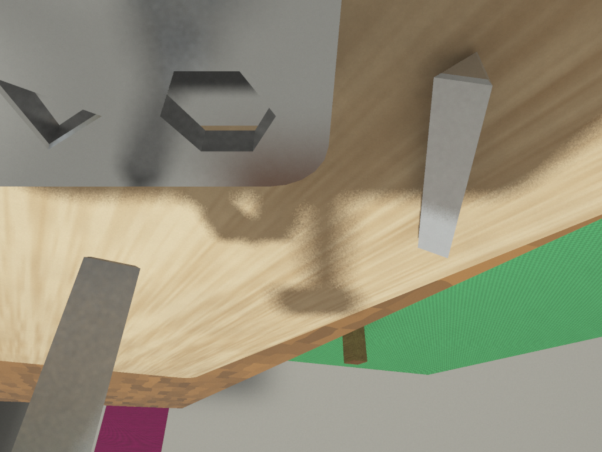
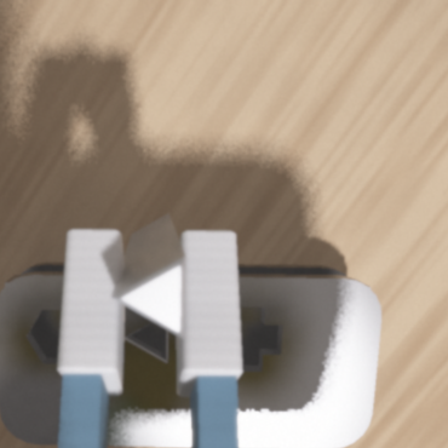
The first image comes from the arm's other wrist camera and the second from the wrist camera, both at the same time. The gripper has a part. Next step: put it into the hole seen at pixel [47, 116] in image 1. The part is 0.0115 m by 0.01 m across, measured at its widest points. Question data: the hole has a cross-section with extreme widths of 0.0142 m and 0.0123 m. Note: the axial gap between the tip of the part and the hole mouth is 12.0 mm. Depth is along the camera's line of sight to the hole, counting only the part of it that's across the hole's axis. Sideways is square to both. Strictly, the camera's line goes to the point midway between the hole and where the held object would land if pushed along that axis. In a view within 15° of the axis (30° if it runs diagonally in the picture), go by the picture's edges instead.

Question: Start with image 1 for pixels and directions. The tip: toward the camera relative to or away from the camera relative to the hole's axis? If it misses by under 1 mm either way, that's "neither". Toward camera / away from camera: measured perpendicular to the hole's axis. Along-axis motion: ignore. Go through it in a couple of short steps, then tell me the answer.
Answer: Image 1: tip at (112, 265), hole at (47, 116)
Image 2: tip at (156, 234), hole at (153, 338)
Let g be the gap along the axis, d the offset away from image 1's camera, and s the offset to the right in image 1
s ≈ 19.6 mm
In image 1 it looks 23.7 mm out along the axis: 0.78 g + 0.61 d - 0.1 s = 23.7
In image 2 it looks -28.2 mm out along the axis: 0.29 g - 0.75 d - 0.59 s = -28.2
Solving: g = 11.9 mm, d = 26.8 mm
Answer: away
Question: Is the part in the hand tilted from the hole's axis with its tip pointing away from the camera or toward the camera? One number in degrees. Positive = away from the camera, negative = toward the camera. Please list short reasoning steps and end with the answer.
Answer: If it were straight, the part would be seen about 68° from end-on
It's seen about 68° from end-on
Its back end leans 68 - 68 = 0°
Answer: 0
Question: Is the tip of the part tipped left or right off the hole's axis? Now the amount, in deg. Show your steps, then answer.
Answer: Tip at (112, 265)
30 mm back along its center line: (64, 414)
If it were straight, that would be at (64, 414)
The difference has a component of 0.0 px left
At about 6.21 px/mm, that's 0.0 / 6.21 = 0.0 mm
Its back end leans asin(0.0 / 30) = 0° that way
Answer: 0°
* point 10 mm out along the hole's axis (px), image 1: (21, 160)
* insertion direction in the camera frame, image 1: [0.00, -0.84, 0.54]
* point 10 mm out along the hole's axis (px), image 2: (153, 348)
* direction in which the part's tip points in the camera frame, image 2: [0.01, -0.21, 0.98]
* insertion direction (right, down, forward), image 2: [0.01, -0.21, 0.98]
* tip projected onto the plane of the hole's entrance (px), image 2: (155, 229)
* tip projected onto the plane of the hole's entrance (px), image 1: (126, 221)
